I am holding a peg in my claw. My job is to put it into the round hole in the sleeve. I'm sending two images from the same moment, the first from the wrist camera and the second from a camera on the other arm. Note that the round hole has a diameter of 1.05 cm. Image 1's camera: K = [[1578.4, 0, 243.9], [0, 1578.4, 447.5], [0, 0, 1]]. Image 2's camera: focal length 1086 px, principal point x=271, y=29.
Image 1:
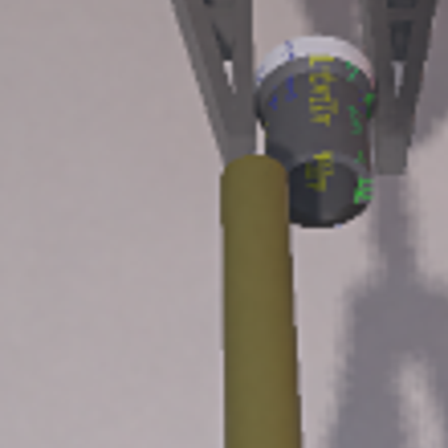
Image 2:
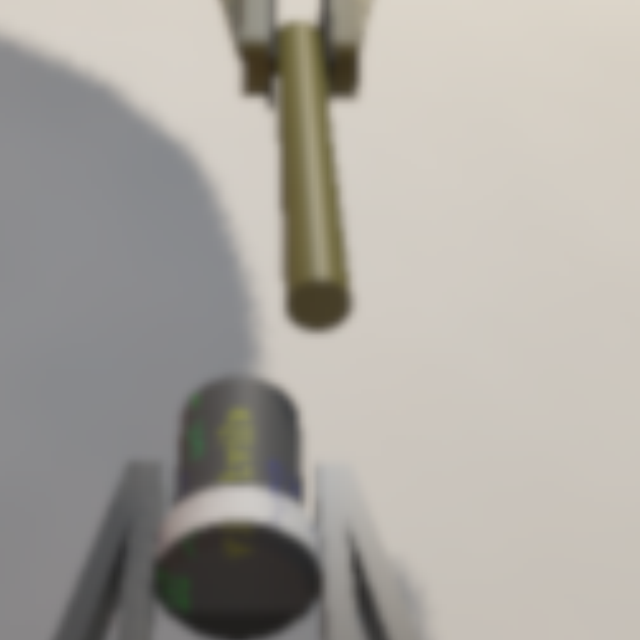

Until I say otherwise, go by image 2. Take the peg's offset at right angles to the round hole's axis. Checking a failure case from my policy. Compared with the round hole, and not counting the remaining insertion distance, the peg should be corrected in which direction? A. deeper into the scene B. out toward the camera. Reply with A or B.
A
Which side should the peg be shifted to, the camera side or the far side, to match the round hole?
The far side, 10.1 mm.
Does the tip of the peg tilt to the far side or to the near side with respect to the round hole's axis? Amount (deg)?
3° to the far side
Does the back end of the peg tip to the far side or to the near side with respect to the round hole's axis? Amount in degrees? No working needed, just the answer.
3° to the near side
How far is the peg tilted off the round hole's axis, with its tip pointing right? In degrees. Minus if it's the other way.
0
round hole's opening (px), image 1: x=320, y=191
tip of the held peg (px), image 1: x=254, y=180
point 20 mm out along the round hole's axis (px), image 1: x=327, y=298
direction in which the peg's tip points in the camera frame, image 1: [-0.02, -0.77, 0.64]
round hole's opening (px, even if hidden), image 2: x=240, y=423
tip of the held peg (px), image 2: x=318, y=306
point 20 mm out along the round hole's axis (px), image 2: x=242, y=317
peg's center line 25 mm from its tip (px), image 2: x=309, y=189
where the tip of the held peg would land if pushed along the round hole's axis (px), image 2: x=322, y=355
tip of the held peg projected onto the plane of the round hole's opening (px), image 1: x=252, y=133
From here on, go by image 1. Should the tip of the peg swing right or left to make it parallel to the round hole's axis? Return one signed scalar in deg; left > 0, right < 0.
0
